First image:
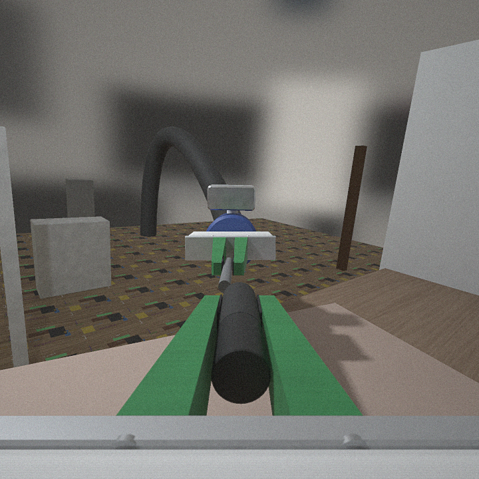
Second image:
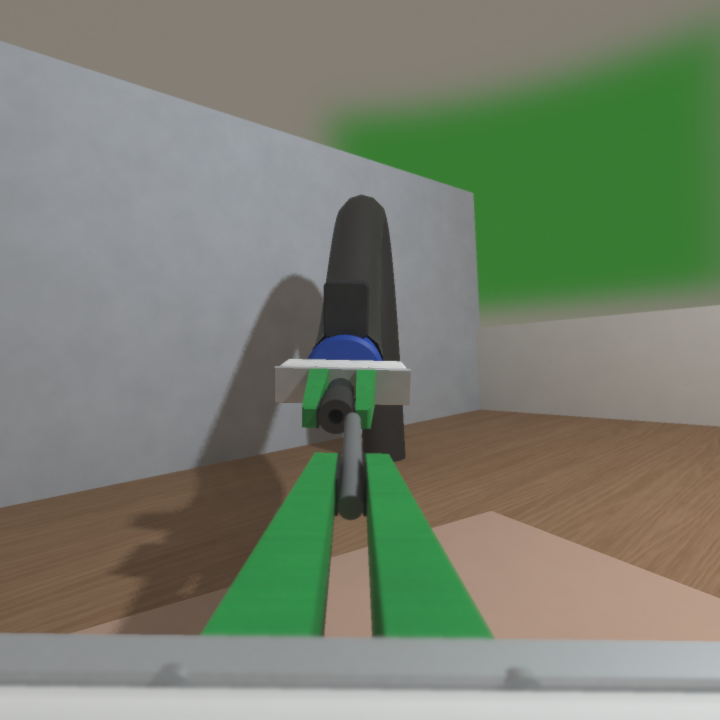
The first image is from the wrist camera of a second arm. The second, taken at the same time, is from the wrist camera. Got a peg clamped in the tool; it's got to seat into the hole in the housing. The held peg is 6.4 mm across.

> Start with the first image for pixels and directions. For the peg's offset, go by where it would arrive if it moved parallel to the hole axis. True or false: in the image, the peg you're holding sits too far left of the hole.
True
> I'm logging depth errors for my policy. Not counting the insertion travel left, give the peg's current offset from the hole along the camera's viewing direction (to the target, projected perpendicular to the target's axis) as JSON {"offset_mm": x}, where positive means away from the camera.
{"offset_mm": -1.3}
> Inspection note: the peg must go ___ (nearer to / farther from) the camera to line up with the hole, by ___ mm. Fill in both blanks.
Farther from, 1.3 mm
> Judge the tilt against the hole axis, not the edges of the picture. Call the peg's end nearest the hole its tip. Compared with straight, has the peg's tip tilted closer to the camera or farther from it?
Closer to the camera.
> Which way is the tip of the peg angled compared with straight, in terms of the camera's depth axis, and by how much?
Toward the camera, 2°
